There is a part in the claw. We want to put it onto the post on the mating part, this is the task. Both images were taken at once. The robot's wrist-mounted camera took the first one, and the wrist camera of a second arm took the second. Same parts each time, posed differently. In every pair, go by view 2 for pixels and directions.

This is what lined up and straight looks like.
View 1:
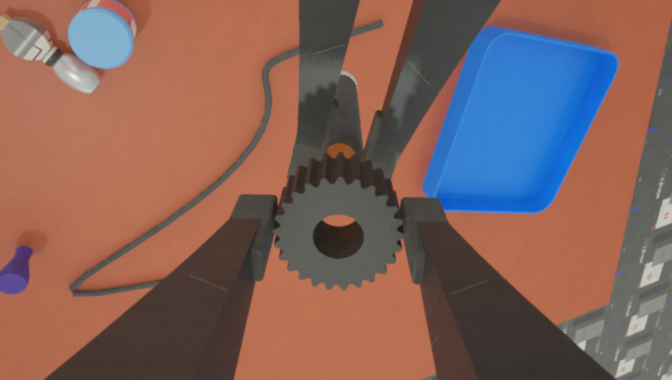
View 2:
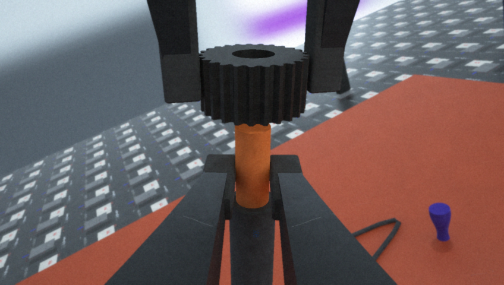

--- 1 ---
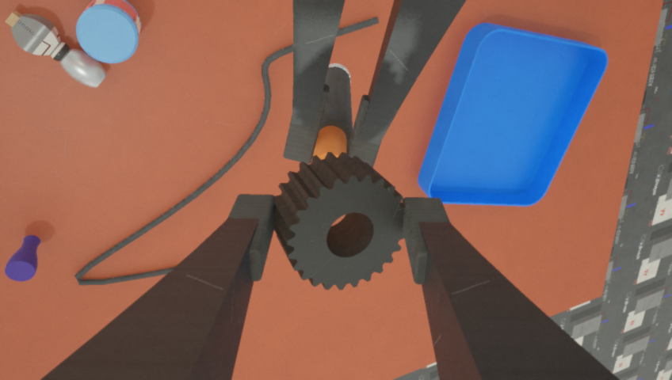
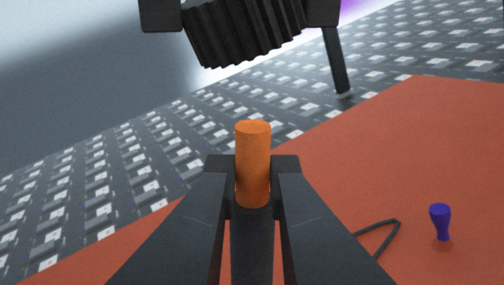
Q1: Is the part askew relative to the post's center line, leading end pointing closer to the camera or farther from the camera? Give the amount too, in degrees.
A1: Farther, 6°

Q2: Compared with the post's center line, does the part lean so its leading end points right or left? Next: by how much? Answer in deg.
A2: Right, 21°

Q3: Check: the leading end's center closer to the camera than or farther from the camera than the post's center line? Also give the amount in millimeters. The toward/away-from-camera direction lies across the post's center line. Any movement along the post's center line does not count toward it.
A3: Closer, 0.3 mm
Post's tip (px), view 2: [252, 126]

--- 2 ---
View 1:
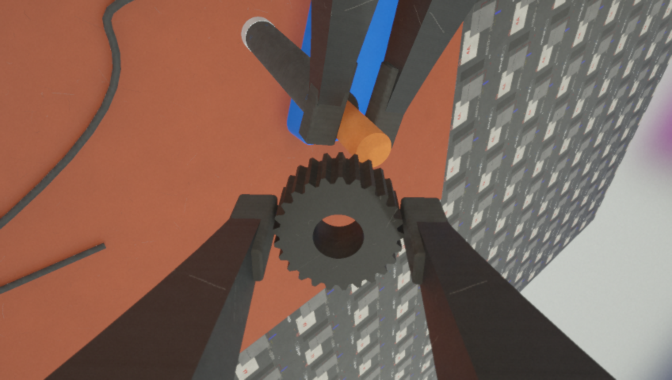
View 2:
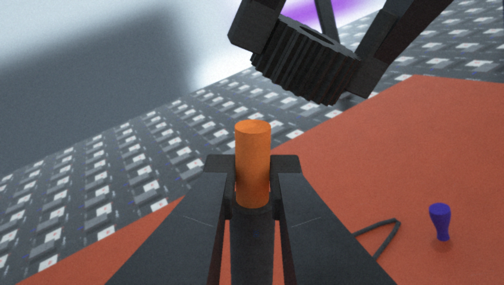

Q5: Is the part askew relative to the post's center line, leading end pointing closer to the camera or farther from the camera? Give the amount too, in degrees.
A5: 0°

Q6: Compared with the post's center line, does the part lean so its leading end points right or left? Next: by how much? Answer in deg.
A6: Left, 25°

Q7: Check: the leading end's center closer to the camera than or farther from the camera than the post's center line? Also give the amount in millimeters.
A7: Farther, 12.0 mm
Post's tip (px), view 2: [252, 126]

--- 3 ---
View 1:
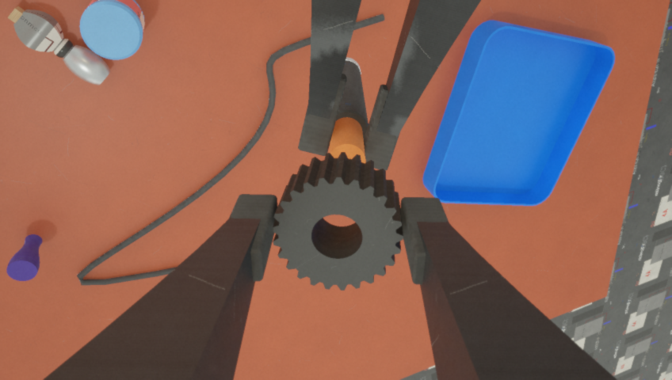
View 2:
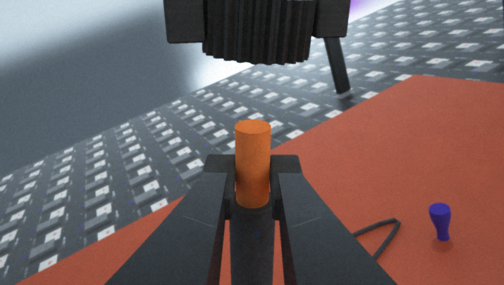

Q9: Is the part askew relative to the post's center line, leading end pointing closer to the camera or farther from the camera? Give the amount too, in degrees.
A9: Closer, 1°

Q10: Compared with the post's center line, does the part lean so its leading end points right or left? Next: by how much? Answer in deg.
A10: Left, 3°

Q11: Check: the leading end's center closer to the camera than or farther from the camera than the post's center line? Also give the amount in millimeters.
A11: Farther, 4.3 mm
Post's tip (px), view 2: [252, 126]

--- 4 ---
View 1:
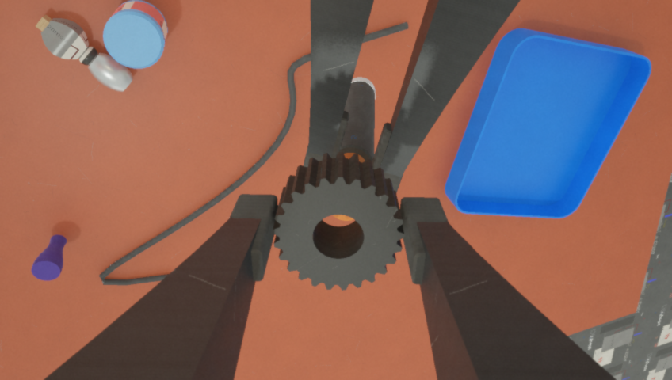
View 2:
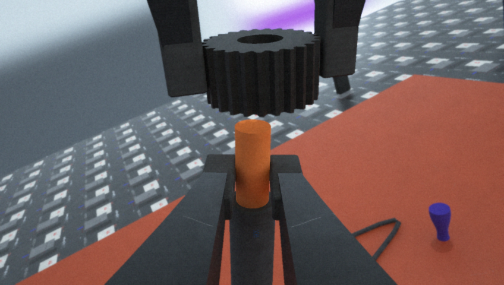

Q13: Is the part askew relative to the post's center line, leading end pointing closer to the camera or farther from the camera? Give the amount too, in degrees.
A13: Farther, 1°

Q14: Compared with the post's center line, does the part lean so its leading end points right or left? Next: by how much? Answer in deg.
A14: Right, 3°

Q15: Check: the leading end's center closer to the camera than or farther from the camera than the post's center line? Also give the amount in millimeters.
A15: Closer, 4.6 mm
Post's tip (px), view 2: [252, 126]
